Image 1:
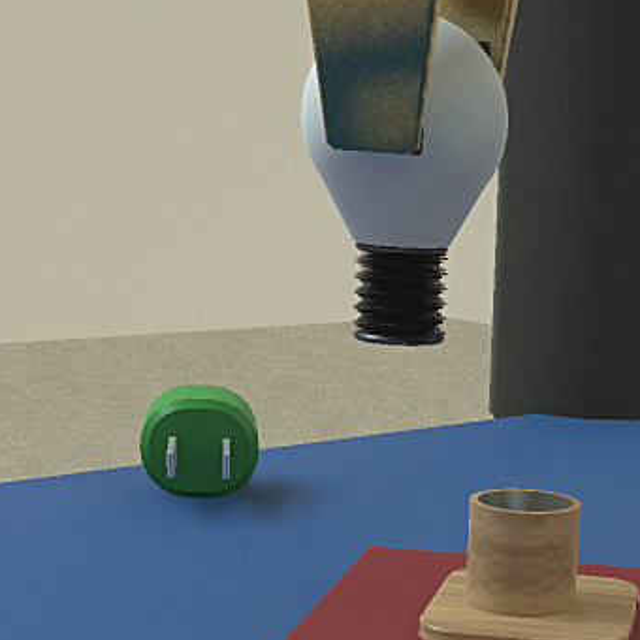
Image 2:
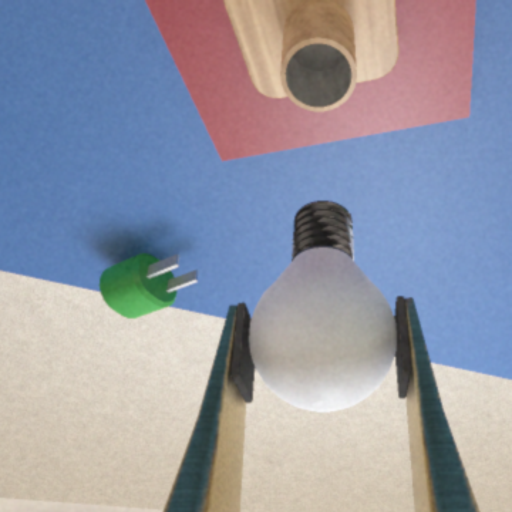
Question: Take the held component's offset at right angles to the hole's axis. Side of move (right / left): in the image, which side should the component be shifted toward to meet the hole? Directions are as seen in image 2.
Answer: Left

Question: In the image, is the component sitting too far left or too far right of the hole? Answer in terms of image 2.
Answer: Right

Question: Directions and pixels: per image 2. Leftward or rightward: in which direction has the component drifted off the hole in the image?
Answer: Rightward

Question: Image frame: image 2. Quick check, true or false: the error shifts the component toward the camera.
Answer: False

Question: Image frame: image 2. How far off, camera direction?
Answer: 25.3 mm too far from the camera.
